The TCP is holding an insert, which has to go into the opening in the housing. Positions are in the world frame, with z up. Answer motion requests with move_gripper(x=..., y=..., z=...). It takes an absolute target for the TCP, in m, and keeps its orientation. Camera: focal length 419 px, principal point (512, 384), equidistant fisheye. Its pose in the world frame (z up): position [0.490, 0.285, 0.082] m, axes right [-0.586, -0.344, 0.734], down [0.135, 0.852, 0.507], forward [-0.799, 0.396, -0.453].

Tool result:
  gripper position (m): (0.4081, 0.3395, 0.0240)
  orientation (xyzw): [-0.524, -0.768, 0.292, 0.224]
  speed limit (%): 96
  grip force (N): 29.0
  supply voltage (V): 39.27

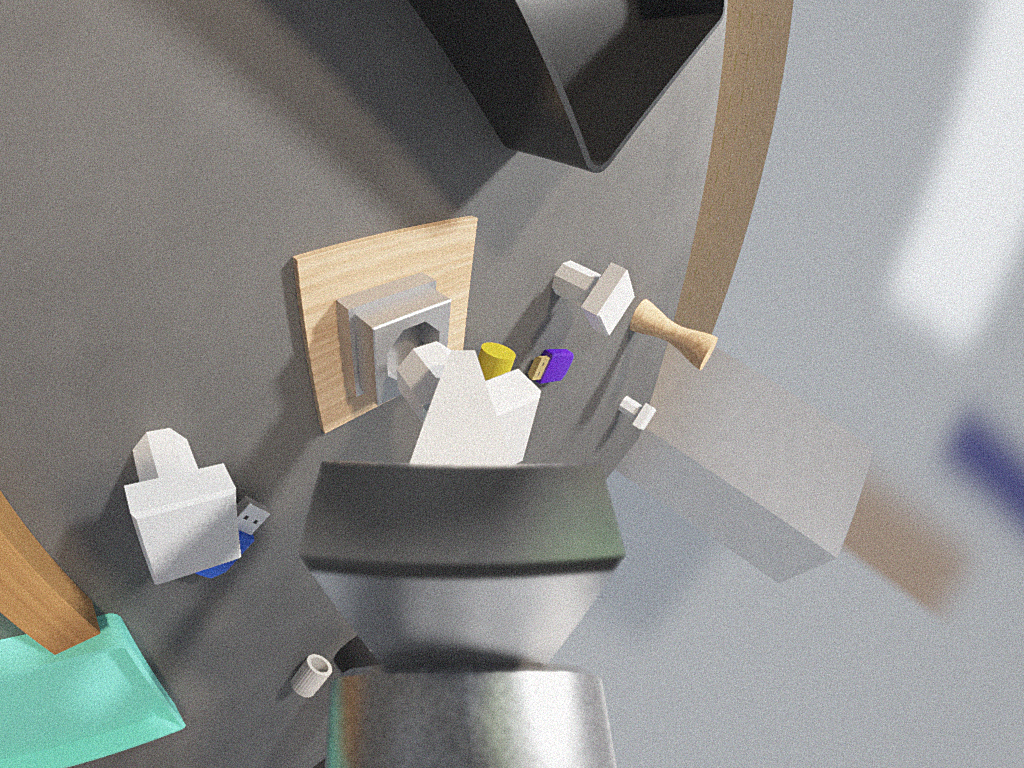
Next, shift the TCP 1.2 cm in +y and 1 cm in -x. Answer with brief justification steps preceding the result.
Now at (0.4081, 0.3395, 0.0240)
Move by (-0.0100, 0.0120, 0.0000)
x: 0.4081 - 0.0100 = 0.3981
y: 0.3395 + 0.0120 = 0.3515
z: 0.0240 + 0.0000 = 0.0240
Final answer: move_gripper(x=0.3981, y=0.3515, z=0.0240)
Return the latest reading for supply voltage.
39.27 V
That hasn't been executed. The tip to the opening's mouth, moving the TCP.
move_gripper(x=0.4058, y=0.3388, z=0.0158)
